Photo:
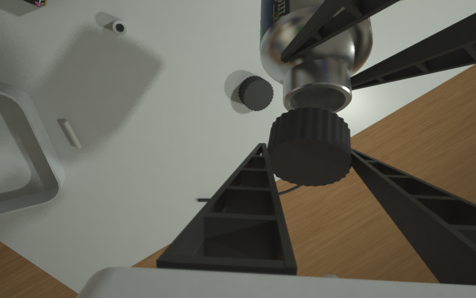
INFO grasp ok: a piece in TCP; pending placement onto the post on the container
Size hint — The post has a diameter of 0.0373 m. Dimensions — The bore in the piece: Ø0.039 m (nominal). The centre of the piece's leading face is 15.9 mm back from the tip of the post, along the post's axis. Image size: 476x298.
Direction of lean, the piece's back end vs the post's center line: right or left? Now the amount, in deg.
4.7° left
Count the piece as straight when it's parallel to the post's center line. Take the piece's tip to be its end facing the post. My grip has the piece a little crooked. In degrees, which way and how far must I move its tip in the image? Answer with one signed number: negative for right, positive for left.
4.7°
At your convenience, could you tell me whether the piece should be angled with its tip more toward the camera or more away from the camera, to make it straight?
Toward
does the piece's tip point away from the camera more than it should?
yes
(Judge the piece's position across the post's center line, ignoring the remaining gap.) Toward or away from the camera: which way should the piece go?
Toward the camera
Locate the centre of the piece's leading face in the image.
(309, 134)
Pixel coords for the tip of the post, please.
(316, 102)
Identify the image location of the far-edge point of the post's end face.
(316, 117)
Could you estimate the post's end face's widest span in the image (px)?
67
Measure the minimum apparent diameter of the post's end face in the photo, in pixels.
32
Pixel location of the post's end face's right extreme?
(350, 99)
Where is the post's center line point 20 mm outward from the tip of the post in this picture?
(318, 135)
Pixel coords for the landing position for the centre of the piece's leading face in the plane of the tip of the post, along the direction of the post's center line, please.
(308, 109)
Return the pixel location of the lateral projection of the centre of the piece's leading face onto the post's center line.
(318, 128)
